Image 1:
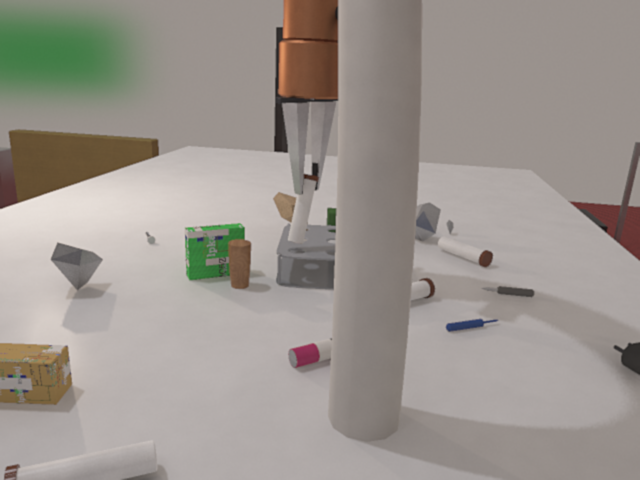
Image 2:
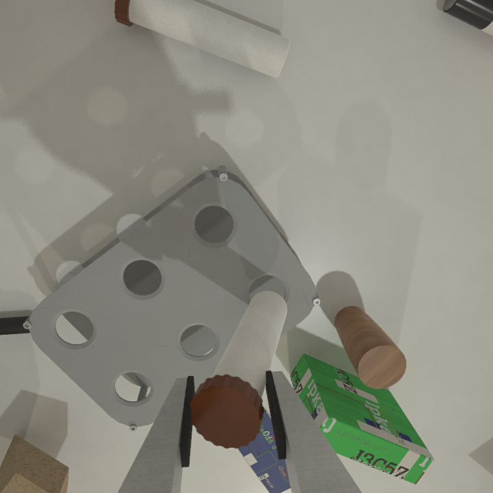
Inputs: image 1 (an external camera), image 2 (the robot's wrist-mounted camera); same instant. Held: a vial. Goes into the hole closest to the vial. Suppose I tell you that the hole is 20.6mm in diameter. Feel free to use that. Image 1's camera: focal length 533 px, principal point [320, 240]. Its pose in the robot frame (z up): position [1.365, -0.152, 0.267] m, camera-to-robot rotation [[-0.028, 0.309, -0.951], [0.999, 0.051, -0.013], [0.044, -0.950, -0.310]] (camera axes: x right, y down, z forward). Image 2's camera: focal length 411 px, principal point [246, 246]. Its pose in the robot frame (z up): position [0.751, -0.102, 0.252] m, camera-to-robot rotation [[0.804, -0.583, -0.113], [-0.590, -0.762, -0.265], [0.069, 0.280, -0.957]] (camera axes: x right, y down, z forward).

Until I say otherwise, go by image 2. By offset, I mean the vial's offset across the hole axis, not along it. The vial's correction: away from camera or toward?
Toward the camera.
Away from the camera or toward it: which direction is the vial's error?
Away from the camera.
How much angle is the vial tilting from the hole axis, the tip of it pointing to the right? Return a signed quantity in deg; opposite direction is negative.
+16.2
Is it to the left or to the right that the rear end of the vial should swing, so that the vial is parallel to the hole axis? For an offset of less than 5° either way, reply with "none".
Right
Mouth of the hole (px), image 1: [297, 250]
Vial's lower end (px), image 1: [295, 242]
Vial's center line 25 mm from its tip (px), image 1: [299, 223]
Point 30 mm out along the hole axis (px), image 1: [297, 228]
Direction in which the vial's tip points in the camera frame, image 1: [-0.21, 0.97, 0.07]
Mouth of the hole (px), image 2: [267, 293]
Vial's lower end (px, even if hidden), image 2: [268, 307]
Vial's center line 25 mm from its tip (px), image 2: [259, 329]
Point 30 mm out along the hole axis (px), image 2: [274, 317]
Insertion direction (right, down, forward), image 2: [-0.07, -0.28, 0.96]
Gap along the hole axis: 10.0 mm
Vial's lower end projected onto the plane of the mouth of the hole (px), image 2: [266, 299]
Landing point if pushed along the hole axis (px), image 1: [295, 249]
